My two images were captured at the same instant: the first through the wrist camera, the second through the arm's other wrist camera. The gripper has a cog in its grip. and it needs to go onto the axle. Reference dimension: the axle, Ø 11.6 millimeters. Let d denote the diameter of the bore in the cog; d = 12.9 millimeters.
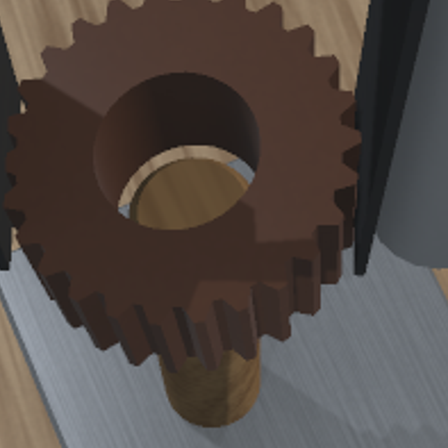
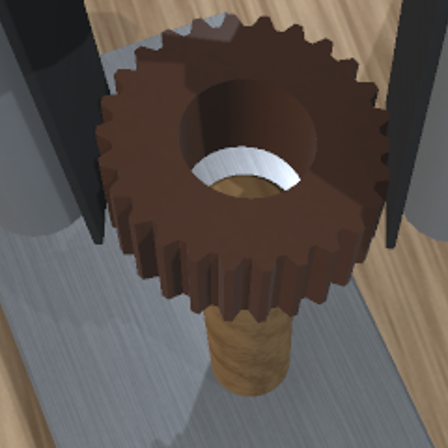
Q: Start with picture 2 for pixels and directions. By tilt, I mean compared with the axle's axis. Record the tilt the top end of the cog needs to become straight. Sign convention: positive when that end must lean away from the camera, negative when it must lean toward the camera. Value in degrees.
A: -2°
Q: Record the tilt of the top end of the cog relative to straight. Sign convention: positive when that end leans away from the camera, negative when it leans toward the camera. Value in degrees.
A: 2°
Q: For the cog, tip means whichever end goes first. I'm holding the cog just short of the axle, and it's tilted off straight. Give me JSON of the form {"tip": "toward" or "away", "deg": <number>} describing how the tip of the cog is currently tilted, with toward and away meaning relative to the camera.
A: {"tip": "toward", "deg": 2}
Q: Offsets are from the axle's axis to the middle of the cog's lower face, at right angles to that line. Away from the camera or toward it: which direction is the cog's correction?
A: Toward the camera.
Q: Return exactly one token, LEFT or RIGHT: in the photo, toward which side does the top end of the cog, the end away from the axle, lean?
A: RIGHT
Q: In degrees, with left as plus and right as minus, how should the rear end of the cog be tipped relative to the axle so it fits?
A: +4°
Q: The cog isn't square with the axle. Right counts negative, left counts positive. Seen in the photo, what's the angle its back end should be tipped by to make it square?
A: 4°
